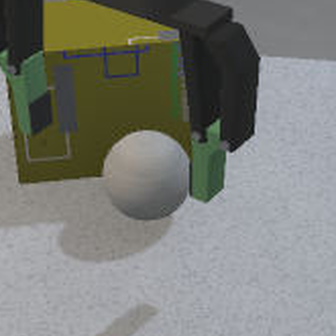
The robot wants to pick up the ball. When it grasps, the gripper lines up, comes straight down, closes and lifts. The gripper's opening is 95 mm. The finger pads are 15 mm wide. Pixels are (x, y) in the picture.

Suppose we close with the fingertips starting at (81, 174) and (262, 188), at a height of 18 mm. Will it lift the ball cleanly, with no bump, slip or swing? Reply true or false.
true
